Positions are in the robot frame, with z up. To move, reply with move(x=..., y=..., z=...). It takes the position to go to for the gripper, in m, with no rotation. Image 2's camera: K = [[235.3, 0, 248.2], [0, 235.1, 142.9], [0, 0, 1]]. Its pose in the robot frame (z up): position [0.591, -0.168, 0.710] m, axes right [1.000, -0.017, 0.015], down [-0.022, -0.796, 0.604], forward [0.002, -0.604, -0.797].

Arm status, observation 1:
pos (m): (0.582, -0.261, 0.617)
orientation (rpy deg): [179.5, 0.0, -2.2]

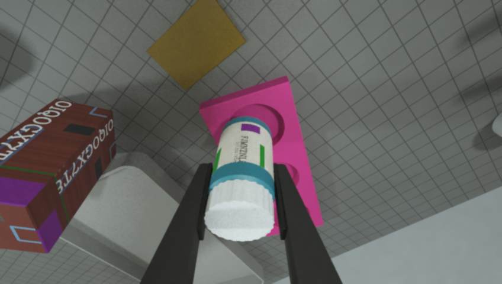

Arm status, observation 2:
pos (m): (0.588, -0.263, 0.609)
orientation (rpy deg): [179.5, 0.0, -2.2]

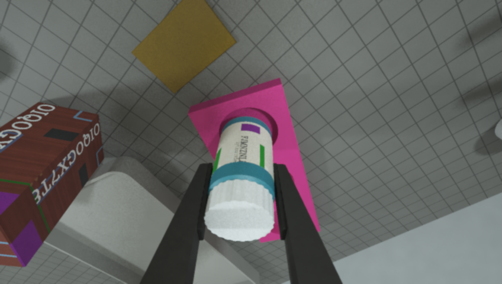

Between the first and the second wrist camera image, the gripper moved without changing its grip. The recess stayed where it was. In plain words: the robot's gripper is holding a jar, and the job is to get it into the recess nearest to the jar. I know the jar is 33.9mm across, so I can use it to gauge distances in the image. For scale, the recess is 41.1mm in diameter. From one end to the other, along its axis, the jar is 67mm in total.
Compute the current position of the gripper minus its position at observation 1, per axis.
(0.006, -0.002, -0.008)
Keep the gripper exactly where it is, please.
move(x=0.588, y=-0.263, z=0.609)
